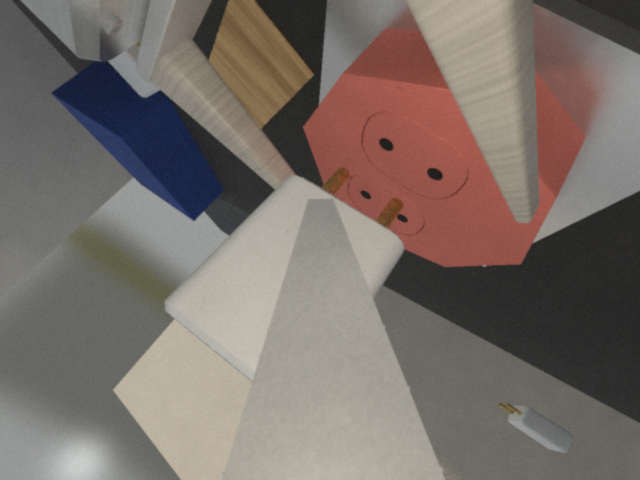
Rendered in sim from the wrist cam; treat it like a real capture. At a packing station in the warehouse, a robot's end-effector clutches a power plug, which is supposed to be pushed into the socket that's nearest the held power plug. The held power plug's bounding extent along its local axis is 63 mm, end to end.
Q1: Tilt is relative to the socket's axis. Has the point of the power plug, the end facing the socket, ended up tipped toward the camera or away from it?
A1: Away from it
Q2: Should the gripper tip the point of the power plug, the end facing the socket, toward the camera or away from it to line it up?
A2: Toward the camera
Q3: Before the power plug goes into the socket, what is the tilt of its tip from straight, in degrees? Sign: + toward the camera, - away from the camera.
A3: -8°
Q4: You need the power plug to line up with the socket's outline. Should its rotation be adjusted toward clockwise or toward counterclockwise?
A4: It should be adjusted toward clockwise.
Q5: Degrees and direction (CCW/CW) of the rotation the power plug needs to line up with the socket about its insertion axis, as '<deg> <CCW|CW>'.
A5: 4 CW
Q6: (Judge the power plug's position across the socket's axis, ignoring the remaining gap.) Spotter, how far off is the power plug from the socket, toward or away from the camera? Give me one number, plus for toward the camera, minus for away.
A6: +3.2 mm
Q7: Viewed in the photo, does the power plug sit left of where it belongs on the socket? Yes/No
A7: Yes
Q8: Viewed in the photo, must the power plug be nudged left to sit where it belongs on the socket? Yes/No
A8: No
